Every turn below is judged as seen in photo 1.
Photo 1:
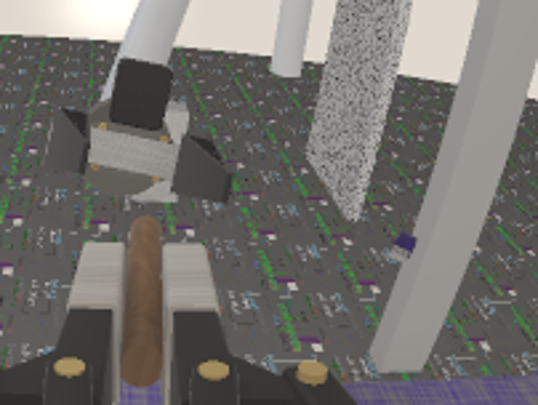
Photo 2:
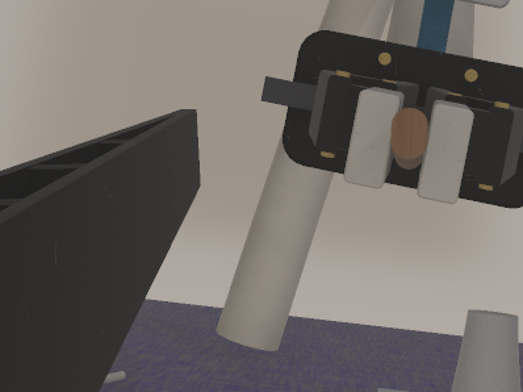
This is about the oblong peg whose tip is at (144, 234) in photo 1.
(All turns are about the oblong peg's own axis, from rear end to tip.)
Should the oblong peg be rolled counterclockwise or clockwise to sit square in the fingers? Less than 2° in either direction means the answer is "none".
Counterclockwise

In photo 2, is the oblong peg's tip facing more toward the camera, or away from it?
Toward
